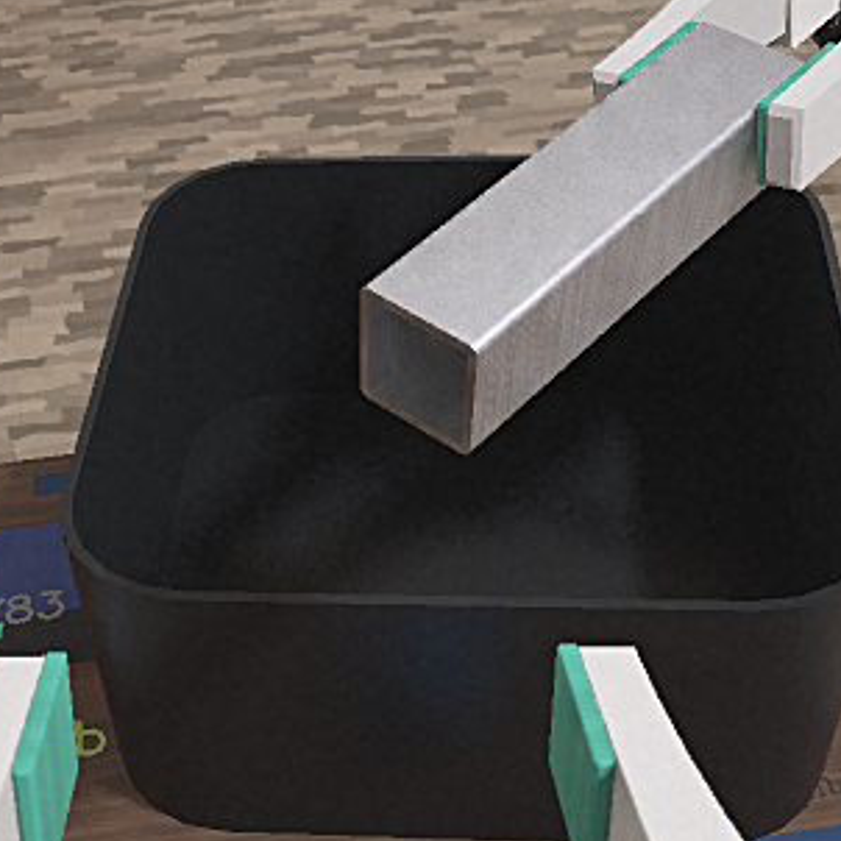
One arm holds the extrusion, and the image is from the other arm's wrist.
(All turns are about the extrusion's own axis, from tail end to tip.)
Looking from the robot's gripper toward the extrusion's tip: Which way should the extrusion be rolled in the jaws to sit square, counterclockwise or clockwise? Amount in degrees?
13° clockwise
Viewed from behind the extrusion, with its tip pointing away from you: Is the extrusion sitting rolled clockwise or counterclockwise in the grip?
Counterclockwise
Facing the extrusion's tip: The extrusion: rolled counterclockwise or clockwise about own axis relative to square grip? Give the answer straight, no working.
Clockwise
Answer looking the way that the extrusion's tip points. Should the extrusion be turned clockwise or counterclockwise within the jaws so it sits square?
Clockwise
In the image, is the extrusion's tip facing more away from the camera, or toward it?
Toward
